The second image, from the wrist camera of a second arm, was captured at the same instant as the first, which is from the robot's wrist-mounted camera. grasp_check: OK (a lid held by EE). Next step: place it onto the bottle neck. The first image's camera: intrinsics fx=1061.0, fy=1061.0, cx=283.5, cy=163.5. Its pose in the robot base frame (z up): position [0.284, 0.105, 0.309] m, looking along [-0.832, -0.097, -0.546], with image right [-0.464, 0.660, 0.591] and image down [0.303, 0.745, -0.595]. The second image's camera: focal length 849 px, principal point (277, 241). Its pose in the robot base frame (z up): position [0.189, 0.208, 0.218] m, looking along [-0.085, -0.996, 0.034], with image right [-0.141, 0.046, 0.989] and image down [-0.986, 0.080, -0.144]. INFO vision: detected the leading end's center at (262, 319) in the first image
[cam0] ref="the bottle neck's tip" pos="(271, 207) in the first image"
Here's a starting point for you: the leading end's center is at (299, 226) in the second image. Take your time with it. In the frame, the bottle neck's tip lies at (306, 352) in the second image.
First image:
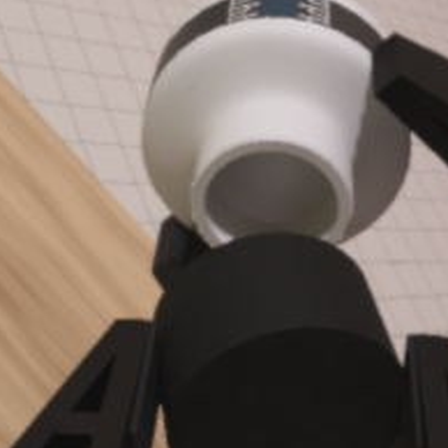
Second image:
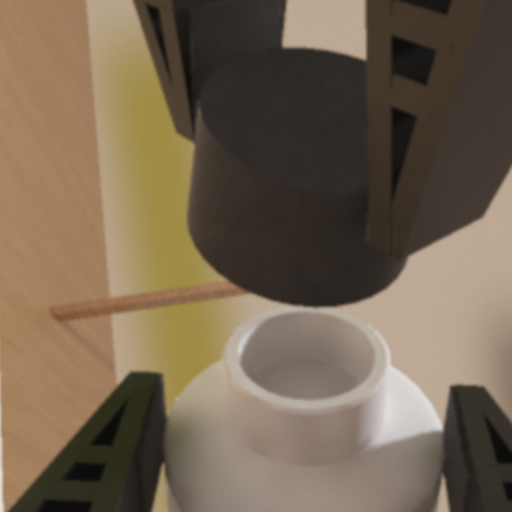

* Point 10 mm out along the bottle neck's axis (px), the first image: (267, 252)
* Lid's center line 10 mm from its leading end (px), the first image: (278, 377)
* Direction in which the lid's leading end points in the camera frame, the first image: [-0.20, -0.55, 0.81]
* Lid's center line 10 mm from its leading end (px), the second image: (314, 161)
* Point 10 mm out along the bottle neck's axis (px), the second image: (308, 293)
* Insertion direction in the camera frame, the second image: [-0.01, 0.84, 0.54]
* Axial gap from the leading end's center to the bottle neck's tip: 21 mm
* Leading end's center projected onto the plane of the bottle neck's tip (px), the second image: (295, 358)
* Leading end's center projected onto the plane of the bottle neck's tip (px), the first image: (270, 219)
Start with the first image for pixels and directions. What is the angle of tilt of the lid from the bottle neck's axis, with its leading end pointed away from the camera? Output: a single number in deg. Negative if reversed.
0
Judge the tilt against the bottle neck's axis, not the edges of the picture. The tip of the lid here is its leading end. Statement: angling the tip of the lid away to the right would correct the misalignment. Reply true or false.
true
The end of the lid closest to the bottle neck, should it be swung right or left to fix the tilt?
It should be swung right.
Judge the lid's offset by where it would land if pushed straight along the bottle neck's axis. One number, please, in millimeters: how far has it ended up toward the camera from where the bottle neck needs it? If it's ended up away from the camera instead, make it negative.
-2 mm
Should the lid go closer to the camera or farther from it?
Closer
